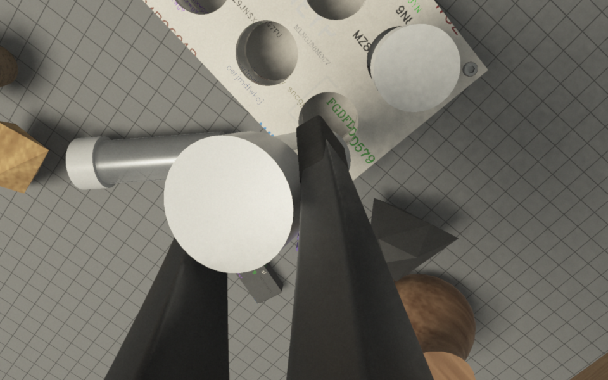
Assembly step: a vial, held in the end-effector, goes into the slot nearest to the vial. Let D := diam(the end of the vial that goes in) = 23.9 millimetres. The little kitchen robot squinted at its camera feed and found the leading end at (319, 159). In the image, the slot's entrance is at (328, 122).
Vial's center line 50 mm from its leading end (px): (276, 180)
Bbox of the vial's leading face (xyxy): [292, 131, 348, 187]
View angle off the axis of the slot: 11°
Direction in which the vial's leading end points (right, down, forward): [0.27, -0.18, 0.95]
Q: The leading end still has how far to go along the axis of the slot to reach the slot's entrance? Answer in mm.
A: Unclear from nearly end-on: roughly 27 to 49 mm. A side view would help.
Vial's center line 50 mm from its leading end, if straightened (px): (313, 210)
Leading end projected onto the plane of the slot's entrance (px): (323, 135)
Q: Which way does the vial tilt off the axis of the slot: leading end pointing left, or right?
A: Right
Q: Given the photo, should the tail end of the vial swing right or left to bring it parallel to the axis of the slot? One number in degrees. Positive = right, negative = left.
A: +12
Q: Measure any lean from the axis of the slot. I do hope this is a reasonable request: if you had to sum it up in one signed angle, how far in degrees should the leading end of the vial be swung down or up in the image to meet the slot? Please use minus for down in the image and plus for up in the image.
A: +9°
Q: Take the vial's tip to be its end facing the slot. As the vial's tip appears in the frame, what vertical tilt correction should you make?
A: Tip tilted up
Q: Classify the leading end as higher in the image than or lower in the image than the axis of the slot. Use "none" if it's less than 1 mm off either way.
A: Lower
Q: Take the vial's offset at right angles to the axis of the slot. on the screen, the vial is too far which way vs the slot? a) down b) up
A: a
